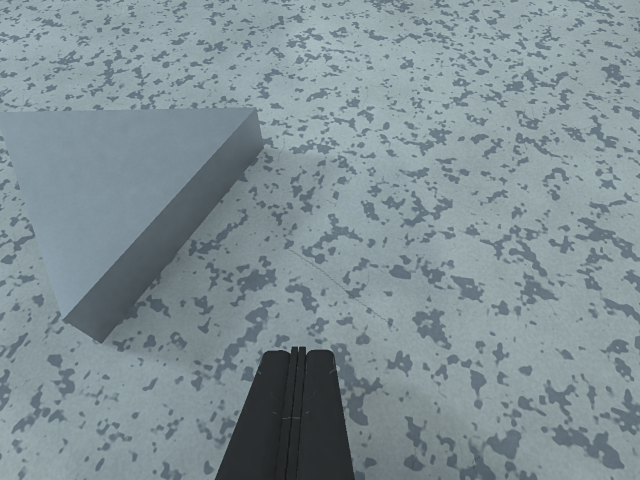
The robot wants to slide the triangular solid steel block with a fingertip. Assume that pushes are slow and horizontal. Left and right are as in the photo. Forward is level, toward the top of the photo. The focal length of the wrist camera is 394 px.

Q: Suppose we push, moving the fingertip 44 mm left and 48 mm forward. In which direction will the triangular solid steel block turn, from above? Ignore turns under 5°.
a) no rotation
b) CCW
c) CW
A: a
